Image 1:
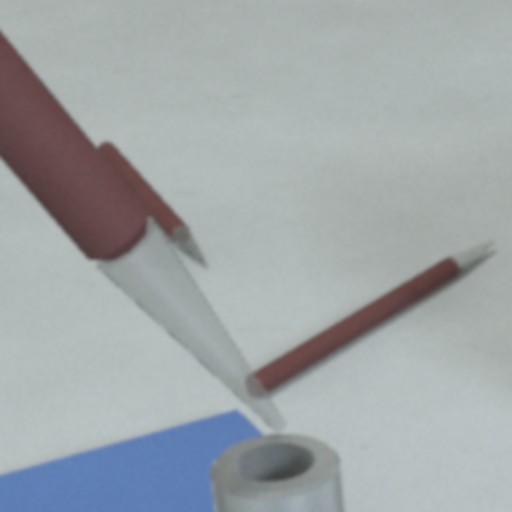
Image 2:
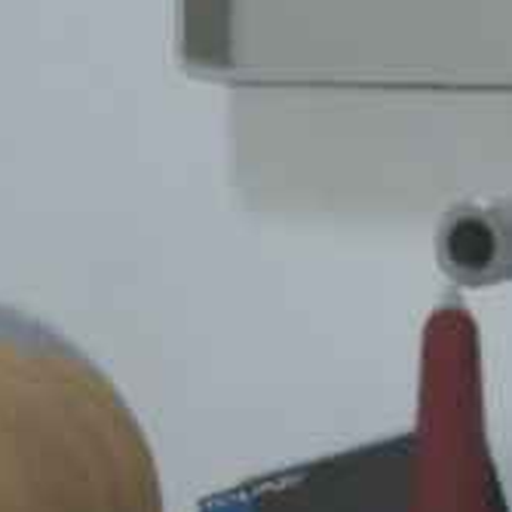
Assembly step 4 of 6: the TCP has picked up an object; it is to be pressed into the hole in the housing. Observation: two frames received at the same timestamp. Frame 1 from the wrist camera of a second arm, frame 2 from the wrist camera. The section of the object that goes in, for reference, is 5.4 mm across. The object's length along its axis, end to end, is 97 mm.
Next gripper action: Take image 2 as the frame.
Swing the object's rear end 14° up in the image and 27° away from the camera, pivoting on its tip. Shift the object 4 mm up in the image and 3 mm towards the camera. Then push it straight in.
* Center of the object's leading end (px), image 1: (281, 427)
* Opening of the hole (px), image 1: (274, 462)
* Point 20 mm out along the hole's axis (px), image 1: (247, 212)
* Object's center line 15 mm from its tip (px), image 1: (159, 284)
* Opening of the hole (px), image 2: (470, 244)
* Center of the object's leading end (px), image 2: (450, 280)
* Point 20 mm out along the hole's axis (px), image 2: (372, 259)
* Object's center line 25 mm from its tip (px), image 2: (450, 352)
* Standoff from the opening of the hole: 0 mm
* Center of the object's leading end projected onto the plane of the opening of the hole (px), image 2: (452, 280)
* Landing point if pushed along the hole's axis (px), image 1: (281, 432)
